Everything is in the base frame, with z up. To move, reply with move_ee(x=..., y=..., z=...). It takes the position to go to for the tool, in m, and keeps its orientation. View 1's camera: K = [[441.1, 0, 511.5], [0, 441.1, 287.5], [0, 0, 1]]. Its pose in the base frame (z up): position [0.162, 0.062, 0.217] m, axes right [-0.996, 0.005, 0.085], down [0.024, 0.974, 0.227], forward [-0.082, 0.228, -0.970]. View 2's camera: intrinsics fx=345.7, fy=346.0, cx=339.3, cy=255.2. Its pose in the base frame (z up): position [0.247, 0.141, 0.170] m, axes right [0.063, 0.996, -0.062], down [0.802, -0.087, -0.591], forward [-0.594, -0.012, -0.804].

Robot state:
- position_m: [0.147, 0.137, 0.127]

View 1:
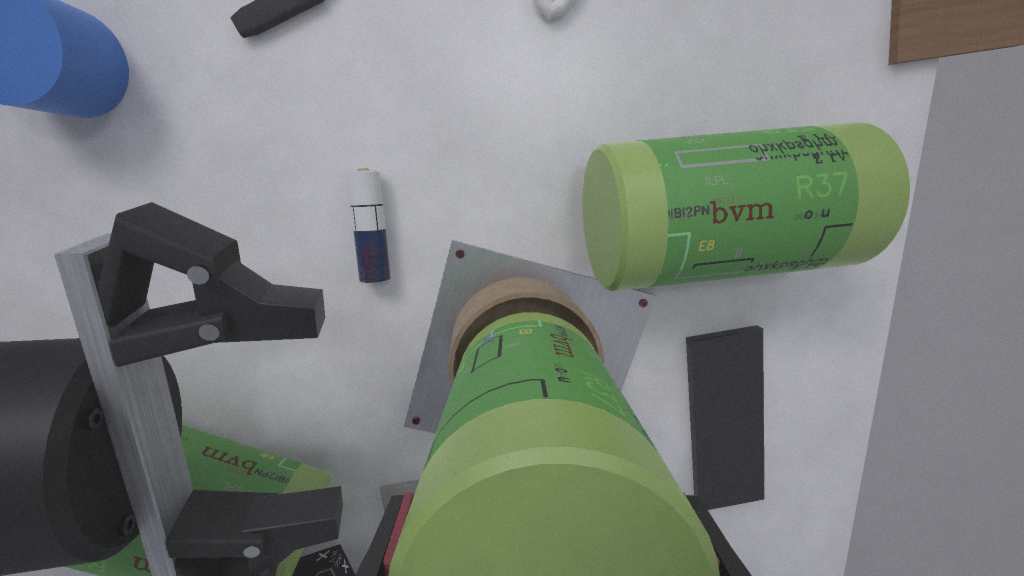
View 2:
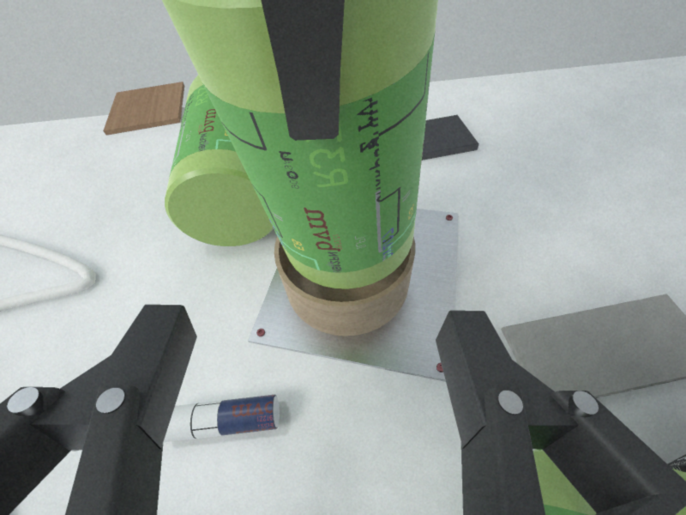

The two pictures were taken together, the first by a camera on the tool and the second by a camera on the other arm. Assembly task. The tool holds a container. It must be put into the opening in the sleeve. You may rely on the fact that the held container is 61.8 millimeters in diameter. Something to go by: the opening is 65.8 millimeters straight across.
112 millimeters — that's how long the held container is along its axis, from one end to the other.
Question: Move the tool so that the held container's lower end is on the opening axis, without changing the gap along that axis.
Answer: move_ee(x=0.147, y=0.135, z=0.127)

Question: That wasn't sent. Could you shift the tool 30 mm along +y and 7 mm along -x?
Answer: move_ee(x=0.140, y=0.167, z=0.127)
